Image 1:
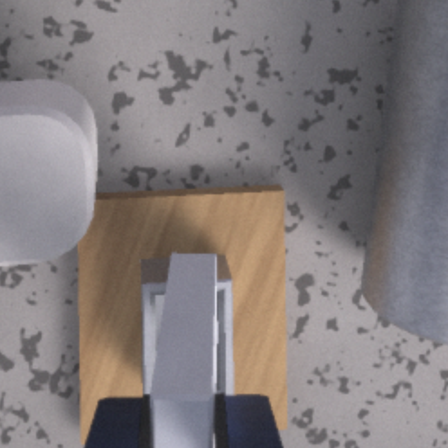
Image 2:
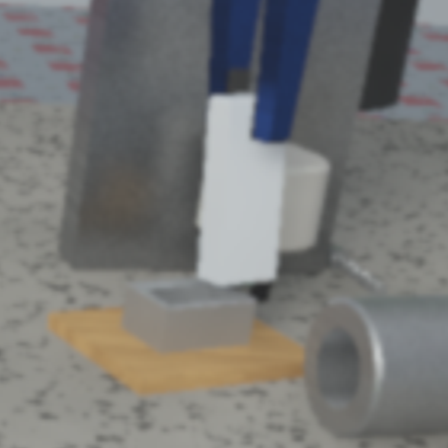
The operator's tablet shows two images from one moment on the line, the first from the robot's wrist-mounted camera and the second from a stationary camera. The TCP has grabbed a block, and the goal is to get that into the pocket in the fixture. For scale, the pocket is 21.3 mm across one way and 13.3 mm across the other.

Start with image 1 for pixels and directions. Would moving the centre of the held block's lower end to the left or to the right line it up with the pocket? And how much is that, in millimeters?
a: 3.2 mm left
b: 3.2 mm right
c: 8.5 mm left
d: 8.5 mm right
a
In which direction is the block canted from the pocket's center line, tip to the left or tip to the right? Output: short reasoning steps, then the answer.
Tip at (194, 292)
30 mm back along its center line: (187, 383)
If it were straight, that would be at (211, 377)
The difference has a component of 24.3 px to the left
At about 5.94 px/mm, that's 24.3 / 5.94 = 4.1 mm
Its tail end leans asin(4.1 / 30) = 8° that way, so its tip points to the right
=> Right
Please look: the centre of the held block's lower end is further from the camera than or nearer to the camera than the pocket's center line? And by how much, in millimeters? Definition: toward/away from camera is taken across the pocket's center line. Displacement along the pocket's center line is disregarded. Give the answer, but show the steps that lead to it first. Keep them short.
Image 1: tip at (194, 292), pocket at (188, 346)
Image 2: tip at (236, 280), pocket at (191, 291)
Let g be the gap along the axis, d the offset away from image 1's camera, and s the offset to the right in image 1
s ≈ 3.2 mm
In image 1 it looks -9.4 mm out along the axis: 0.49 g + 0.87 d - 0.01 s = -9.4
In image 2 it looks 4.4 mm out along the axis: 0.95 g - 0.23 d - 0.22 s = 4.4
Solving: g = 2.4 mm, d = -12.1 mm
=> Nearer, 12.1 mm
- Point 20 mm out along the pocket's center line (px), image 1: (197, 405)
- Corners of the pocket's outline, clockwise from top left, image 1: (155, 297), (219, 294), (220, 394), (157, 399)
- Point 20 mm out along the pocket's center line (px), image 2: (204, 216)
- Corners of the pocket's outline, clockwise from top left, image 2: (142, 285), (211, 279), (241, 296), (170, 303)
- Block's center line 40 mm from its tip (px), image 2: (247, 124)
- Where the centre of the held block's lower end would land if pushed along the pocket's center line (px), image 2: (234, 289)
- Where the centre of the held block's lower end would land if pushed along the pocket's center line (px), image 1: (193, 287)
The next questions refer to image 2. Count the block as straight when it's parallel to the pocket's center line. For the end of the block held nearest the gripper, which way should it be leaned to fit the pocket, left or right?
right
